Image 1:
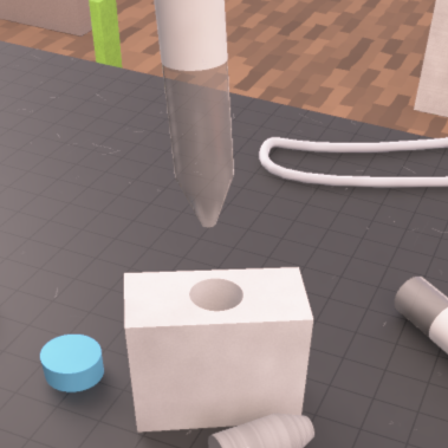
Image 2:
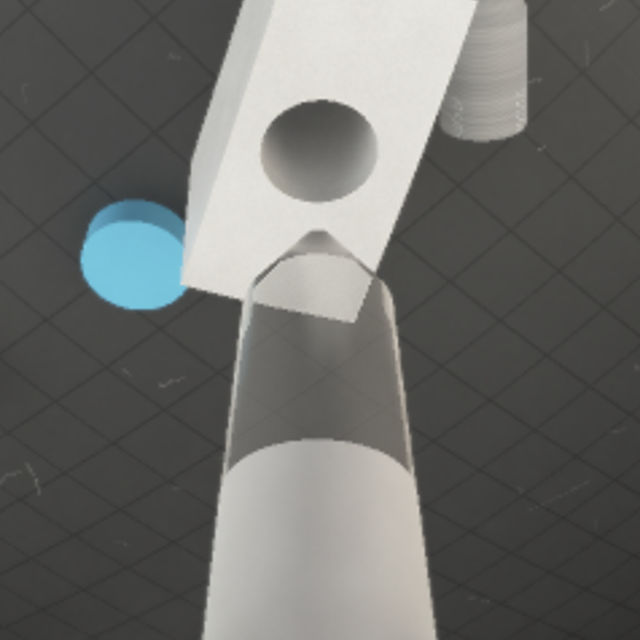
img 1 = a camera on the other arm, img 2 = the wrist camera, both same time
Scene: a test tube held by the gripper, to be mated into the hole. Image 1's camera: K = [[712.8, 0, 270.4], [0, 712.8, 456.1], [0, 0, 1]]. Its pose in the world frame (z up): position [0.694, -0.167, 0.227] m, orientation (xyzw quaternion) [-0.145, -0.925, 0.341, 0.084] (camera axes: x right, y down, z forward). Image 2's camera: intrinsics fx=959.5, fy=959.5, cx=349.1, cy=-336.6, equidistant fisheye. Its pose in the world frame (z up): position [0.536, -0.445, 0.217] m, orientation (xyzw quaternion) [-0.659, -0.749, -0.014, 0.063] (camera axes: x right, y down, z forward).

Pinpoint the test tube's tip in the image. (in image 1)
(208, 223)
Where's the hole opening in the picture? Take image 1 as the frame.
(216, 294)
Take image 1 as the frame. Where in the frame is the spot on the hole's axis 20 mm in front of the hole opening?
(216, 255)
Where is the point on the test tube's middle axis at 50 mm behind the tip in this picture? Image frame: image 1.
(197, 94)
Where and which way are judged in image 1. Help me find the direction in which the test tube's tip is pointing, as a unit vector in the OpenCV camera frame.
[0.02, 0.70, 0.72]
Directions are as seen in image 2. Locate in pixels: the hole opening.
(319, 152)
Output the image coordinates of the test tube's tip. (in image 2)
(318, 242)
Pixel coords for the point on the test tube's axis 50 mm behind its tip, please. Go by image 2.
(318, 438)
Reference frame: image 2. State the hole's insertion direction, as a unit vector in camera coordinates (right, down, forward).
[-0.11, 0.06, 0.99]
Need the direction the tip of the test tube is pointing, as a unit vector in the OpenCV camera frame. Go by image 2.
[-0.03, 0.02, 1.00]
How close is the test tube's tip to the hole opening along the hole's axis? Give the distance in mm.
34 mm
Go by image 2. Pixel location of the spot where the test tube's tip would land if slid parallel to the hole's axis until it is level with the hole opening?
(304, 161)
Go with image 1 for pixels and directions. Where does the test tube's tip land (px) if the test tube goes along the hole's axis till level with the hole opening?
(209, 291)
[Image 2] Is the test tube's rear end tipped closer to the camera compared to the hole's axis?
No
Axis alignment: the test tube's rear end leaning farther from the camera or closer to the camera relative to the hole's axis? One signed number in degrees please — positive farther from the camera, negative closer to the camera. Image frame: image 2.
1.7
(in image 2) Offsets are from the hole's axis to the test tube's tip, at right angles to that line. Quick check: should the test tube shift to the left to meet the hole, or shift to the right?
It should shift to the right.
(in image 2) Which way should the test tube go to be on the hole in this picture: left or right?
right
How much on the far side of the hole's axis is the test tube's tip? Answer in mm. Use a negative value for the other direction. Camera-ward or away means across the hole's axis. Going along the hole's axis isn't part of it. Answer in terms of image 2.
2
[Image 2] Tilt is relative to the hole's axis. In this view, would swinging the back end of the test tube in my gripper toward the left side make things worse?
Yes
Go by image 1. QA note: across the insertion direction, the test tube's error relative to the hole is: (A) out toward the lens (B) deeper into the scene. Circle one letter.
B
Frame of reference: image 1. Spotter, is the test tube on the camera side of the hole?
No
